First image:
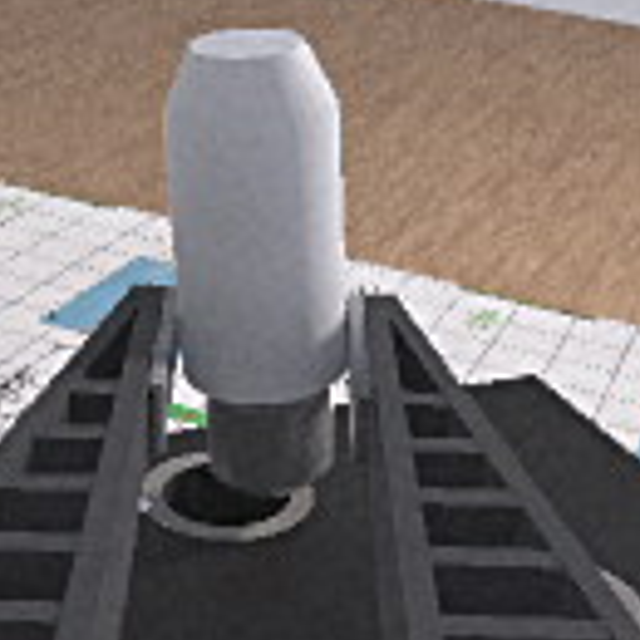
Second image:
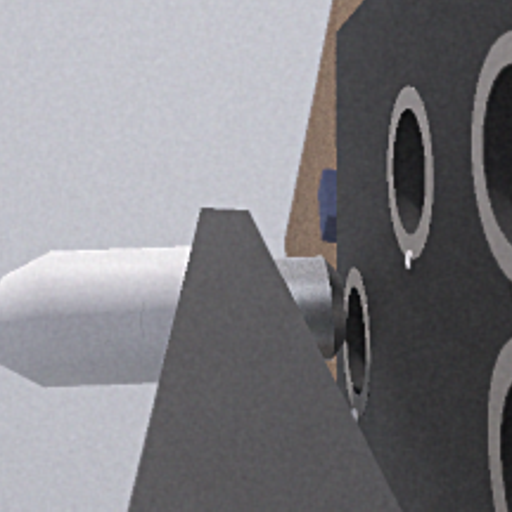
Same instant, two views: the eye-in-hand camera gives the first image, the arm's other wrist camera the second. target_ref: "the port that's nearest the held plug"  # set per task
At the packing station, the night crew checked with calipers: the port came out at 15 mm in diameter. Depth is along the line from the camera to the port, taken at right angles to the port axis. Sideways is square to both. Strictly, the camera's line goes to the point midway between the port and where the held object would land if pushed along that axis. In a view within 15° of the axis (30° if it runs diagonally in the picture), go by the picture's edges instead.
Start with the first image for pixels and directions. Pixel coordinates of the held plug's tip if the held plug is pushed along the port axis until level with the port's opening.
(270, 495)

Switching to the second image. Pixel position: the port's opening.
(355, 339)

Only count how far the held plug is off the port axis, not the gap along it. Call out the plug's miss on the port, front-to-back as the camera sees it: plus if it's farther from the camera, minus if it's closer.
-2.8 mm

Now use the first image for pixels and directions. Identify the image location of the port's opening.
(226, 493)

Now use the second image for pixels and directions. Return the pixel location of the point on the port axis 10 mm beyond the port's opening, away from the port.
(290, 335)

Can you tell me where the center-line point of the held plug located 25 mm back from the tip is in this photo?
(176, 312)

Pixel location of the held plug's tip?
(340, 306)

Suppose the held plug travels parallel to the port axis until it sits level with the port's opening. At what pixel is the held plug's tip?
(358, 307)

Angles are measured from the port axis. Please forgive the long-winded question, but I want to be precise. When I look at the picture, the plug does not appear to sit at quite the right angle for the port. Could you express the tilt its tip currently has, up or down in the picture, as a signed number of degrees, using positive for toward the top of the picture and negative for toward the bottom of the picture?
+5°

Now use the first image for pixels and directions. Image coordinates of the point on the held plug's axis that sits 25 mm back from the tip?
(260, 276)

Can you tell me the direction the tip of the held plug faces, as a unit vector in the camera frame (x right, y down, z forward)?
[0.05, 0.93, 0.37]

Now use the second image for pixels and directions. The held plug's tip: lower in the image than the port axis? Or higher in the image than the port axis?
Higher

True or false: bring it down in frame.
True

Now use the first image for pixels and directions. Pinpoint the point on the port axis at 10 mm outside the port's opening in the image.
(228, 417)

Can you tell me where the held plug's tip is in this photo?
(271, 474)

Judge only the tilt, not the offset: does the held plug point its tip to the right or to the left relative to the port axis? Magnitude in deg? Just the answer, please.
5° right

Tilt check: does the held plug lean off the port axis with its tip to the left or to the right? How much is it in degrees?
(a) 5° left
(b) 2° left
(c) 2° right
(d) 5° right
d
